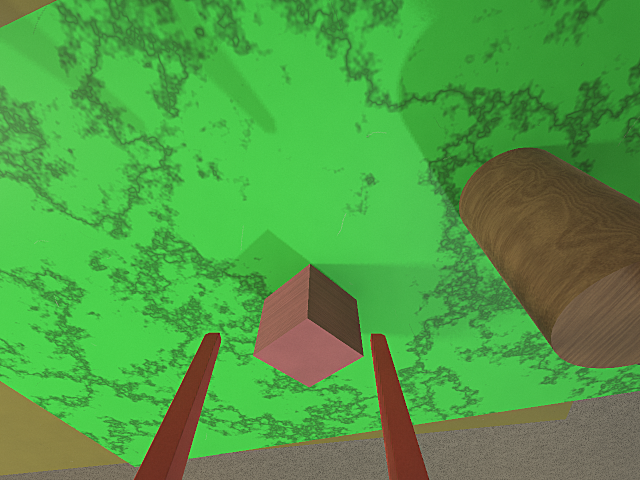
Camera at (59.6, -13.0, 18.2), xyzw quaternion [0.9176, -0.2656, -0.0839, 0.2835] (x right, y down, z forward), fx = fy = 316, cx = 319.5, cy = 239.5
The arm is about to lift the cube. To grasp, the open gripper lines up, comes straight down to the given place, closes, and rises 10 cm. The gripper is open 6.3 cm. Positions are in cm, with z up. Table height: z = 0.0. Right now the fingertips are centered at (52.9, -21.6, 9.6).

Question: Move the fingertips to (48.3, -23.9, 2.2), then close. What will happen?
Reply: A finger hits the cube on the way in.
